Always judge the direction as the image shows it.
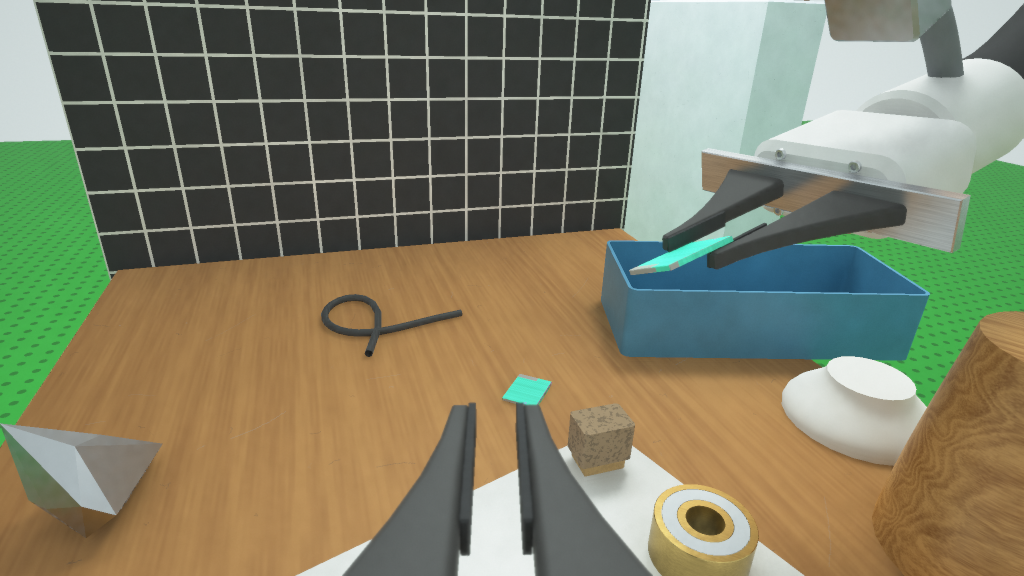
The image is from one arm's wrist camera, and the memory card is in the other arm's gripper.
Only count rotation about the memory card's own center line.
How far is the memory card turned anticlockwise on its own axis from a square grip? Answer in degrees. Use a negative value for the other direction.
23.5
